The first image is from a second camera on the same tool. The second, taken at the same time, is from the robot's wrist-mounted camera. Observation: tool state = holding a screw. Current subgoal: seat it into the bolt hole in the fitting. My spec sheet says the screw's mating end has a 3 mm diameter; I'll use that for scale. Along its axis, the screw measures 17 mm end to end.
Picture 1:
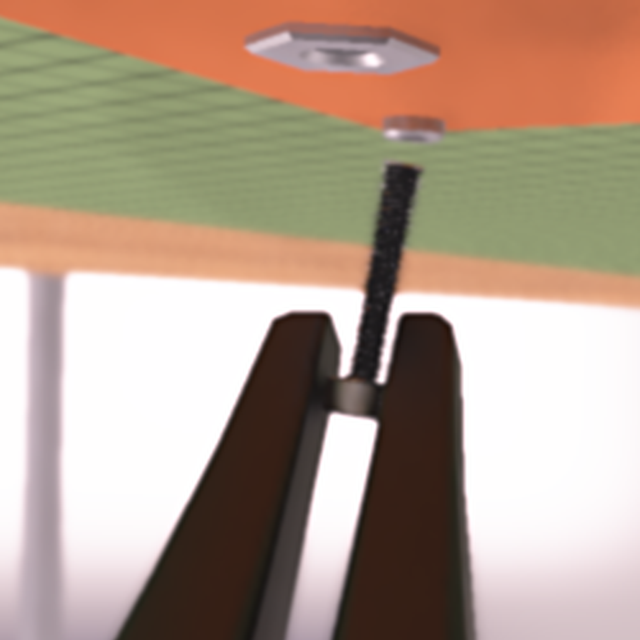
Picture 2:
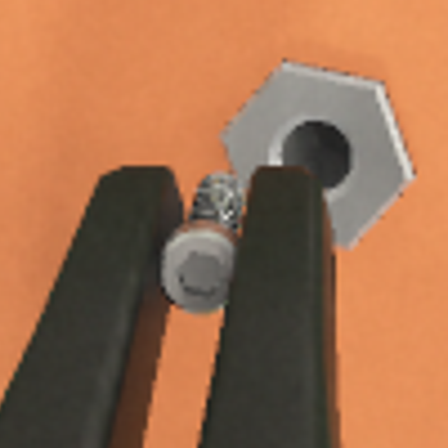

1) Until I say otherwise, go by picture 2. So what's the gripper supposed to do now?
Swing the screw's back end 10 degrees left, pivoting on its tip. Move the screw 4 mm right. Then push it straight in.
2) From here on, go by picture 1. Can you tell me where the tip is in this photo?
[404, 163]
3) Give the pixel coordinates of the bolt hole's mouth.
[343, 57]
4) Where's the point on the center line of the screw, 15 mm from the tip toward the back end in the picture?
[361, 385]
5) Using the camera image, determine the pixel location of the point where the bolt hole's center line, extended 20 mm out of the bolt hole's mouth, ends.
[337, 356]
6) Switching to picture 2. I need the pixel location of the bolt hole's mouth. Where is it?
[314, 158]
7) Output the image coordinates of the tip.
[220, 195]
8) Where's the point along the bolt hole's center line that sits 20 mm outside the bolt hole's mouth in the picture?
[241, 249]
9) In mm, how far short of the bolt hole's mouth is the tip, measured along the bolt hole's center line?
7 mm
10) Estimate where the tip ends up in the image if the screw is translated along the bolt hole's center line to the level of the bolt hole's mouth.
[246, 165]
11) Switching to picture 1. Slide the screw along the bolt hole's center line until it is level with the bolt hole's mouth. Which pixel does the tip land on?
[406, 57]
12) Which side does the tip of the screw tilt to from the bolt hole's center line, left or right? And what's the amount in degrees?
Right, 10 degrees
